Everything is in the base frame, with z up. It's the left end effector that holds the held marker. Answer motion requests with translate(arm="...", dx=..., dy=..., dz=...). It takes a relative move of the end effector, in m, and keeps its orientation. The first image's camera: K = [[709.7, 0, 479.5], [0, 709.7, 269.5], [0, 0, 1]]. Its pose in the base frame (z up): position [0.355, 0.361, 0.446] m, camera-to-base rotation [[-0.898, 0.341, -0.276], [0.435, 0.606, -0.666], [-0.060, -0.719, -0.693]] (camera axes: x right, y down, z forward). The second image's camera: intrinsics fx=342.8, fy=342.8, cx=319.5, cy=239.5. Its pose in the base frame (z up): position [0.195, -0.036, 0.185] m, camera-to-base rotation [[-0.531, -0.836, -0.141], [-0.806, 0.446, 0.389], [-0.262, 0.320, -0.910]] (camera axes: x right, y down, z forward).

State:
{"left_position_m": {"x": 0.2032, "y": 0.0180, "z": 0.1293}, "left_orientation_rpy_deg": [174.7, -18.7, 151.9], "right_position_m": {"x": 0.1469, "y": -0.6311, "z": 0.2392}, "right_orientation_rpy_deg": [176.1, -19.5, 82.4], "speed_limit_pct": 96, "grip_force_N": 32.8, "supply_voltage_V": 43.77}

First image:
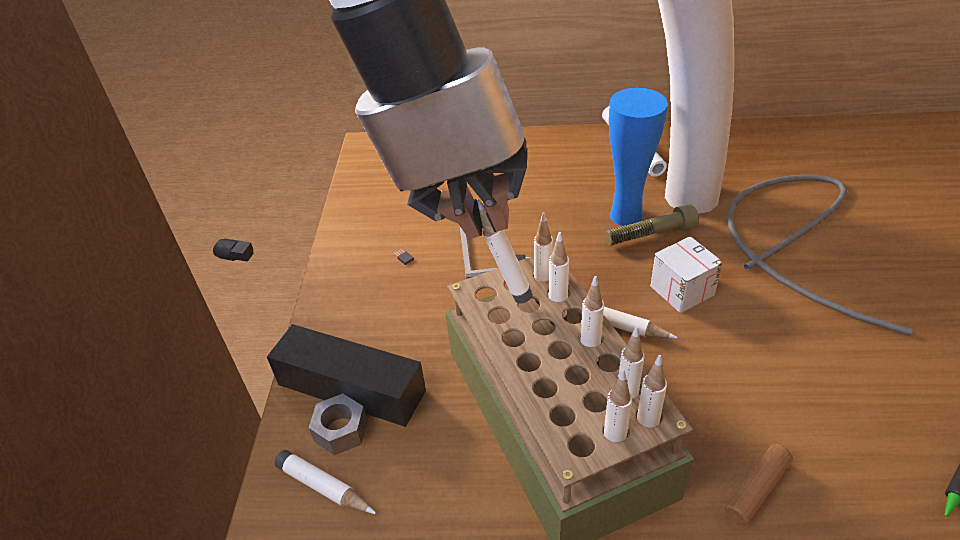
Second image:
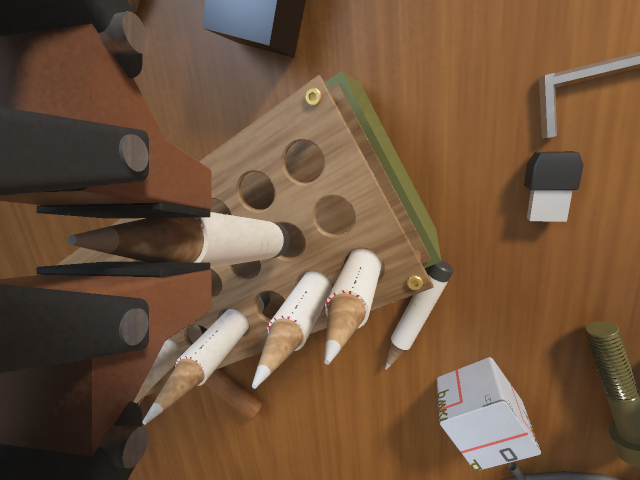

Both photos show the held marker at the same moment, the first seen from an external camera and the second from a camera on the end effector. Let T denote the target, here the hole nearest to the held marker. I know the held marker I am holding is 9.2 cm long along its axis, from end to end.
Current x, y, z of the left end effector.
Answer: {"x": 0.2032, "y": 0.0180, "z": 0.1293}
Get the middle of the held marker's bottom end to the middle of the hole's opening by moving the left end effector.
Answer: translate(arm="left", dx=-0.0042, dy=0.0003, dz=-0.0090)
